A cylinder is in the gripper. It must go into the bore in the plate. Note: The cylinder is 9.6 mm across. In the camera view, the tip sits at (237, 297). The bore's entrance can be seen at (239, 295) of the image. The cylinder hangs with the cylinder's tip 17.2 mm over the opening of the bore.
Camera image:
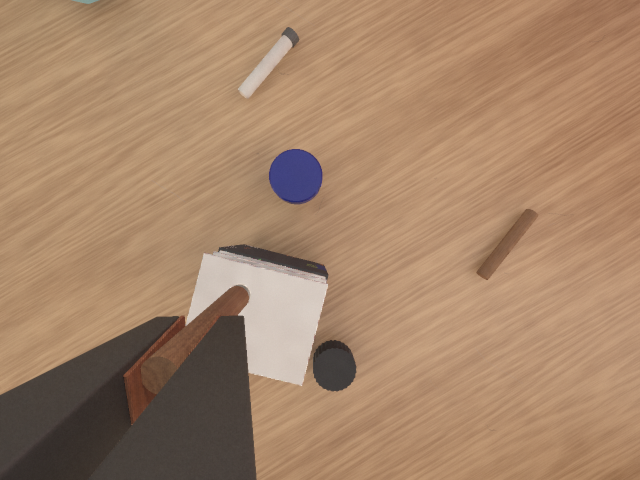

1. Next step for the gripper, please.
Swing the cylinder's back end 5 deg right and 8 deg up in the image, pivoting on its tip. Move the cylinder 3 mm left and 2 mm down in the image. Then slide it straight in.
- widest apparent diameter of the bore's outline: 22 px
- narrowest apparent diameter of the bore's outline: 21 px
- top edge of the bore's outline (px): (239, 284)
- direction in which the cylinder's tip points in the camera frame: [0.07, -0.14, 0.99]
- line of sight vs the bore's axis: 15 deg
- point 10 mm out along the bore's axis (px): (234, 299)
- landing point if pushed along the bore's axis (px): (245, 290)
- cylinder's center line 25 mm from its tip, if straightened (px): (221, 310)
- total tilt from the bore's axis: 9 deg
